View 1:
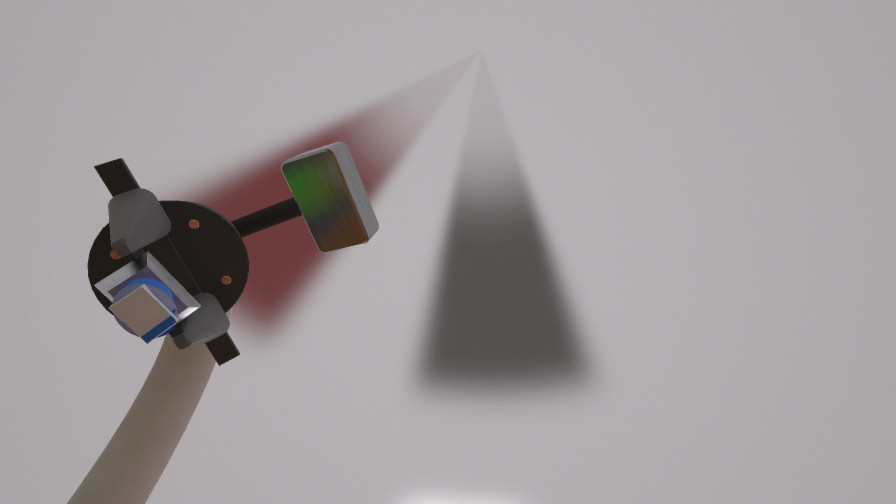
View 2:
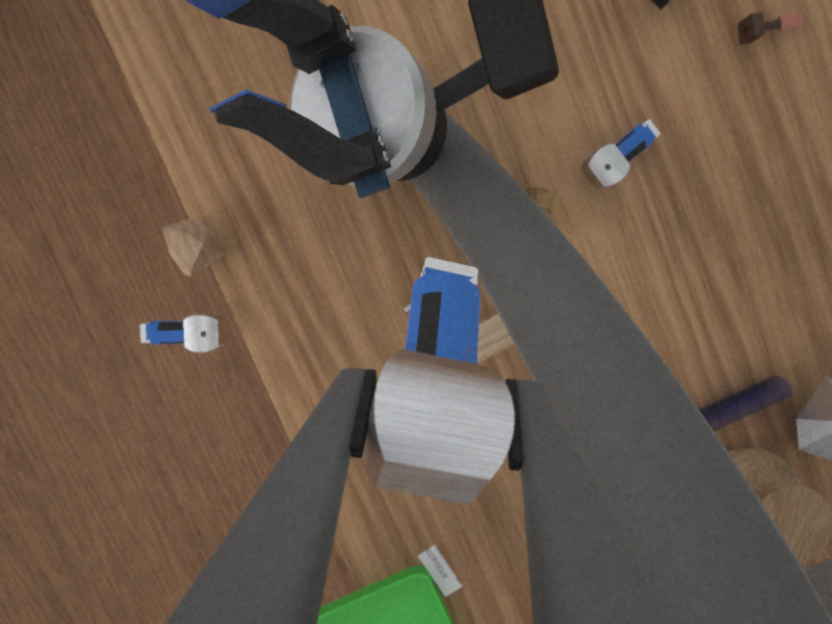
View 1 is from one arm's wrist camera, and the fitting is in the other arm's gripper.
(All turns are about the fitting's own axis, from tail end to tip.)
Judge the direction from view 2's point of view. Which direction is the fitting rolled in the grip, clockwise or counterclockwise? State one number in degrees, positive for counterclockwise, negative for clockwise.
-11
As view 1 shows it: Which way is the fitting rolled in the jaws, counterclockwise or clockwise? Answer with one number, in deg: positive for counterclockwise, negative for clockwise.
11
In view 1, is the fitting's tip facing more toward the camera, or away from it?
toward
